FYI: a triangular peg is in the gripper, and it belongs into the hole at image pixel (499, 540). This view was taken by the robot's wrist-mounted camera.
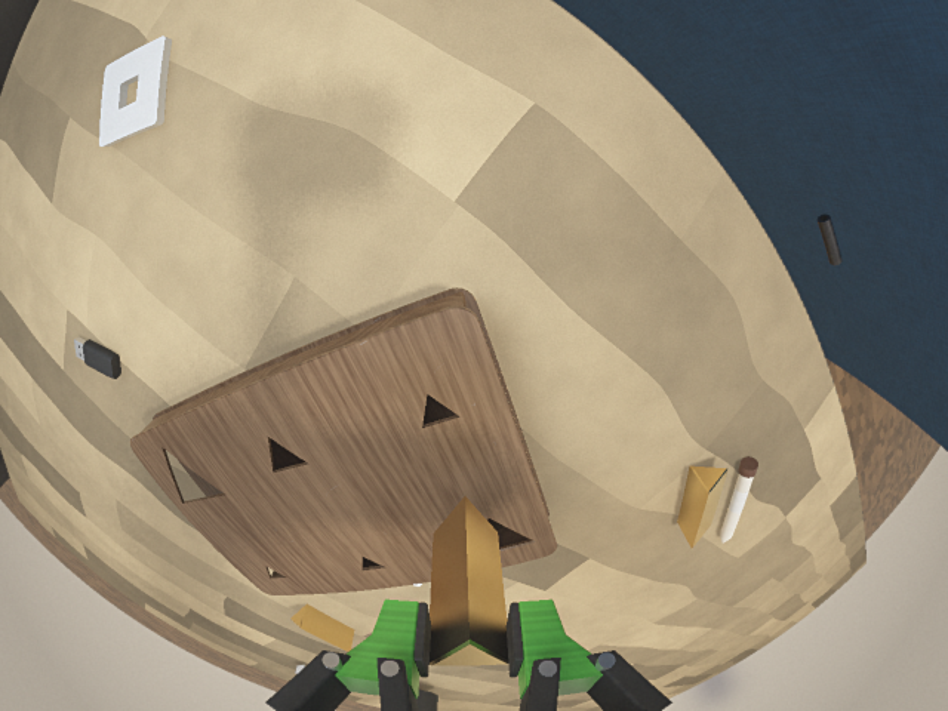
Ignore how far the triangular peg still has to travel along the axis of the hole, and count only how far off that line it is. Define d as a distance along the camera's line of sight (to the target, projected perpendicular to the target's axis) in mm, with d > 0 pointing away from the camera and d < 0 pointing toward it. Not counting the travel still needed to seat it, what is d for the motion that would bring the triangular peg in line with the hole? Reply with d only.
41.4
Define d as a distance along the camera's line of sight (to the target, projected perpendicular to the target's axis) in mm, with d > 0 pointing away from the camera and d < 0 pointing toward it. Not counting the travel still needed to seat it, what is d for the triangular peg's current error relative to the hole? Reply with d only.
-41.4
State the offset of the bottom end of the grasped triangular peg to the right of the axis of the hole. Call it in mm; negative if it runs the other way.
-13.6
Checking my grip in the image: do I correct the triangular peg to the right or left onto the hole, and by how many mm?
Right, 13.6 mm
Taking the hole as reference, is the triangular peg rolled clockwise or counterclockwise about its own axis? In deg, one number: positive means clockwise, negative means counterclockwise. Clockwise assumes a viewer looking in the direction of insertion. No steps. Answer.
19
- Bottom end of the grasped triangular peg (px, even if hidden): (465, 519)
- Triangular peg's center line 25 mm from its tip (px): (467, 575)
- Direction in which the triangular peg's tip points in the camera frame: [-0.03, -0.43, 0.90]
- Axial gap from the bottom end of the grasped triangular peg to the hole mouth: 20.5 mm
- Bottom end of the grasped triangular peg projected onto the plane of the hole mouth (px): (464, 482)
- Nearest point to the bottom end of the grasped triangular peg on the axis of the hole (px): (503, 574)
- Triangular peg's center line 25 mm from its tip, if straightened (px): (467, 575)
